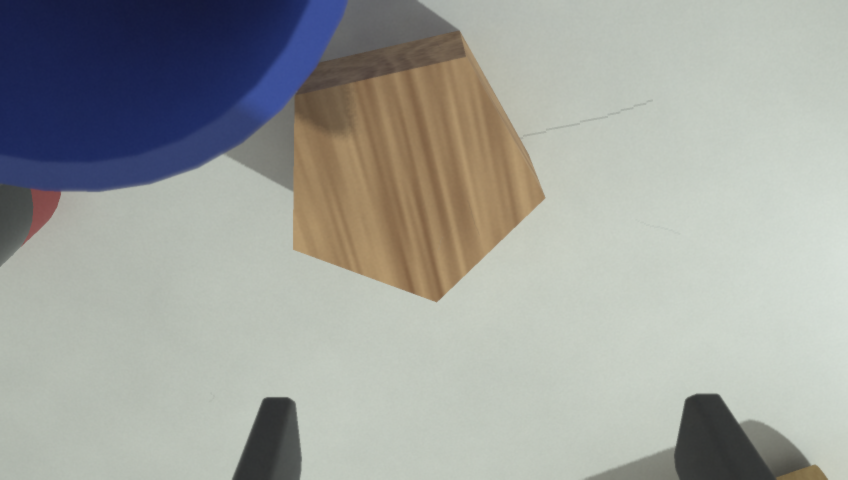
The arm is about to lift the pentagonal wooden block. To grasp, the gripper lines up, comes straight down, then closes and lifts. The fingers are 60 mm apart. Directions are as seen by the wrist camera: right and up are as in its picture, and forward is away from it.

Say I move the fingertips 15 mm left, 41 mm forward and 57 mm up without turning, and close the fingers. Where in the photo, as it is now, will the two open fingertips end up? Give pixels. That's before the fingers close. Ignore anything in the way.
[260, 116] and [539, 114]

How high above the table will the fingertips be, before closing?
15 mm

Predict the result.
It's held firmly, and lifts cleanly.
